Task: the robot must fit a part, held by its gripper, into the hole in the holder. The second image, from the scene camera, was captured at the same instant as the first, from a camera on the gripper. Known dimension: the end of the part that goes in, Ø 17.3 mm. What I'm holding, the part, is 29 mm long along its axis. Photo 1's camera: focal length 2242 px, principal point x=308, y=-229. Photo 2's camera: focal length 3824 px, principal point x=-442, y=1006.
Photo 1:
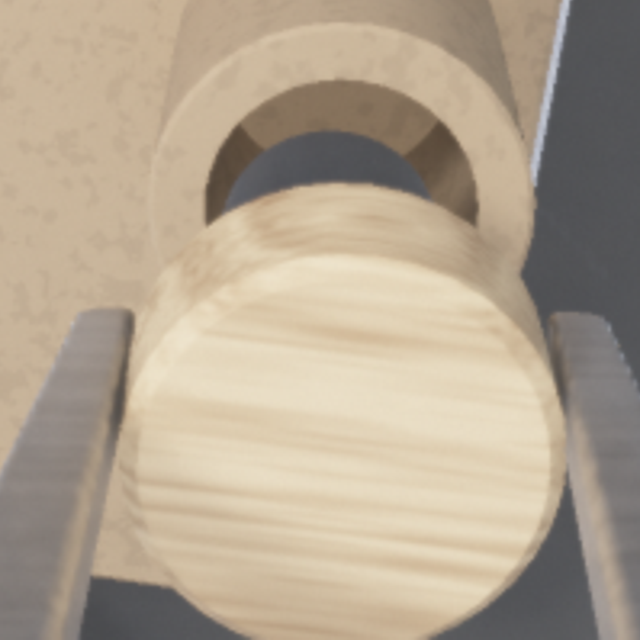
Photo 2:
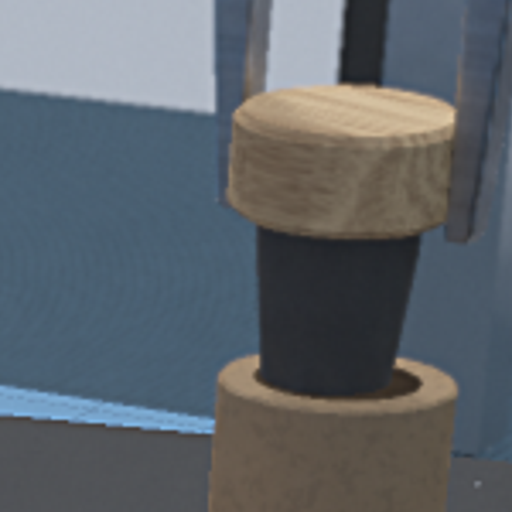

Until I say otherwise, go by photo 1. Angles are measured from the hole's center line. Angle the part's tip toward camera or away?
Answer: away
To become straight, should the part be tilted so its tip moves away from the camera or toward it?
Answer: It should be tilted so its tip moves away from the camera.
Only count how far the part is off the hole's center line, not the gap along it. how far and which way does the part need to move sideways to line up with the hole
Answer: 0.8 mm right
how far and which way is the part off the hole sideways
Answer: 0.8 mm left
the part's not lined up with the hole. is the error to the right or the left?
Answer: to the left
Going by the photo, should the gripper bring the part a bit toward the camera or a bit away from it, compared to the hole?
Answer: A bit toward the camera, 1.2 mm.
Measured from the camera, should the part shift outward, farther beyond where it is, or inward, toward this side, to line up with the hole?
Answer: Inward
